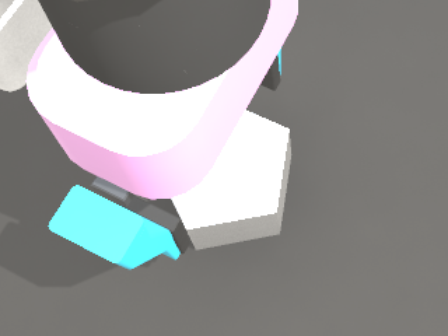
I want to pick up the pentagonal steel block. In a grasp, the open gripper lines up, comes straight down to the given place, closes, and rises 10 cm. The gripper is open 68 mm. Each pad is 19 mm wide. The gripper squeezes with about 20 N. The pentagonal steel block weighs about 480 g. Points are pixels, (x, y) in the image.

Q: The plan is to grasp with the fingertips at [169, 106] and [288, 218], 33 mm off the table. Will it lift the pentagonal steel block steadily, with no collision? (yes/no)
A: no
